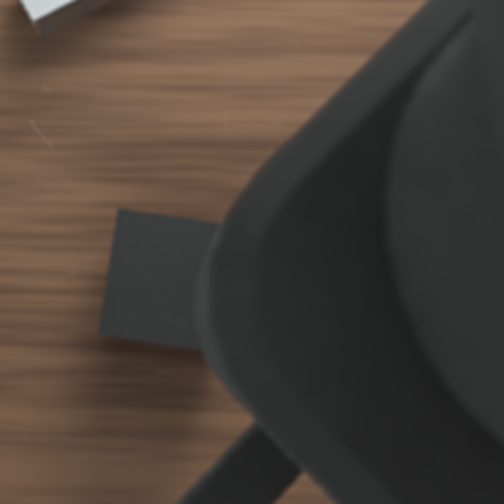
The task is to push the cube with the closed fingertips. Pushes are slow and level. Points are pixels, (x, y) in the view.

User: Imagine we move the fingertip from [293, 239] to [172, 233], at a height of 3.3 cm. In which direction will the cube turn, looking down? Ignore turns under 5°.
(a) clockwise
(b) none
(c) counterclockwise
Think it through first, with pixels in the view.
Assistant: In the view, it goes mostly left.
The center of mass is at [169, 282].
The push's line passes above the center of mass.
Pushing left, above the center of mass, turns it counterclockwise.
Answer: c
